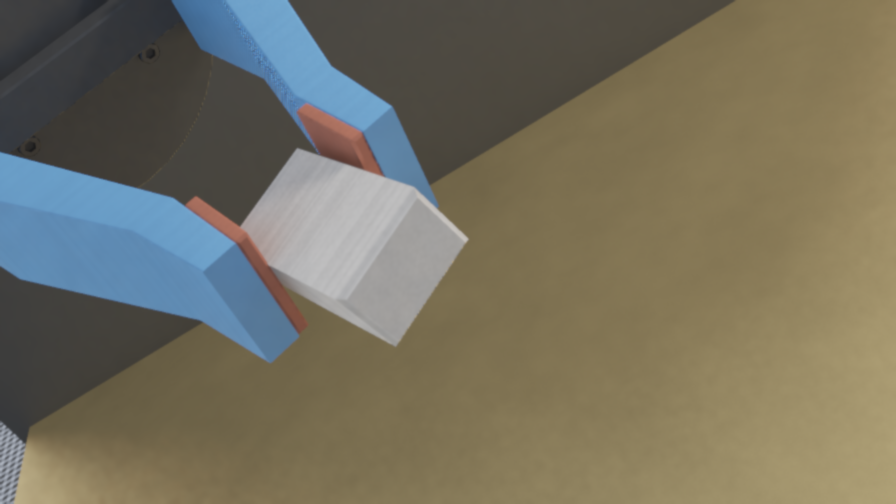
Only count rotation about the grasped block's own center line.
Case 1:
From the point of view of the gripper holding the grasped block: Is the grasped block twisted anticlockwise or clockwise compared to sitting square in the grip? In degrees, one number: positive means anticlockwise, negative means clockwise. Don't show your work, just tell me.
-14
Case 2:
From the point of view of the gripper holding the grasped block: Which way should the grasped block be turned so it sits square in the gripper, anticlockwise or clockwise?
anticlockwise
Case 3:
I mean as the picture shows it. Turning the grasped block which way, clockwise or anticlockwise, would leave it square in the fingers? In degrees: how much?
14° clockwise
